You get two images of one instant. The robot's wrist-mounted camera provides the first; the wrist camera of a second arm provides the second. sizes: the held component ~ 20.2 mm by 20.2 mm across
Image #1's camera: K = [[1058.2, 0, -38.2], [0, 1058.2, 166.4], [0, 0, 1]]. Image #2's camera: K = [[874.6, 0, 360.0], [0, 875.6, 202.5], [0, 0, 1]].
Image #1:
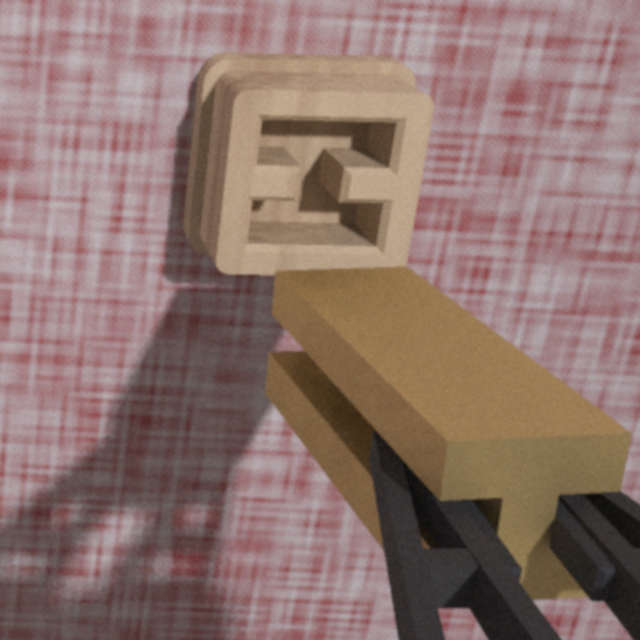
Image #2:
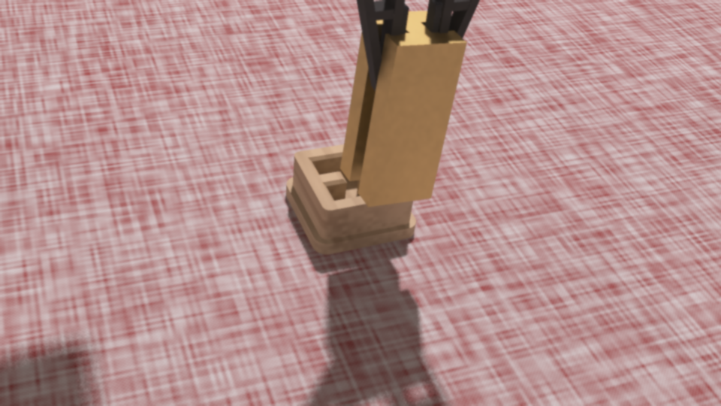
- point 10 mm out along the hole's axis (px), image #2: (356, 147)
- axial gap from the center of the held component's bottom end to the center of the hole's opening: 10.5 mm
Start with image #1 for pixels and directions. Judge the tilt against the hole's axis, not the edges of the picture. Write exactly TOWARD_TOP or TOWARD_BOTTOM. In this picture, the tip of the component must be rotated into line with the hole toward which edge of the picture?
TOWARD_TOP
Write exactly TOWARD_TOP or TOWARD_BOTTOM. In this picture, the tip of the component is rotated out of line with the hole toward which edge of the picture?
TOWARD_BOTTOM
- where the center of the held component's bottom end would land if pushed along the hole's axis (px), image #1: (313, 299)
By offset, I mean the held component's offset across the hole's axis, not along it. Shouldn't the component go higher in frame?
Yes
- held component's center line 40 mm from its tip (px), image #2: (409, 58)
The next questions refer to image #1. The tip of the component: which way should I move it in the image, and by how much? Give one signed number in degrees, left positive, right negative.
-5°
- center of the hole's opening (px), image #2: (353, 172)
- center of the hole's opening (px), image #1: (322, 186)
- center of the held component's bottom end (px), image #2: (385, 183)
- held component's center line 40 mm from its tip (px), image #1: (480, 475)
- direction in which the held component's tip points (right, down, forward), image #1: [-0.08, -0.27, 0.96]
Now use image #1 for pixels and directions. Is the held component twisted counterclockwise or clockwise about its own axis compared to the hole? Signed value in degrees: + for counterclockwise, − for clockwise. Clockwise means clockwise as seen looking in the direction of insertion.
1
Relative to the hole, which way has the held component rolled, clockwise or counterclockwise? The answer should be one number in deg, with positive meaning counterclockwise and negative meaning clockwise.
1
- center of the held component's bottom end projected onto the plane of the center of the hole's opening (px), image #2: (381, 210)
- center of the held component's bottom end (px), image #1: (335, 330)
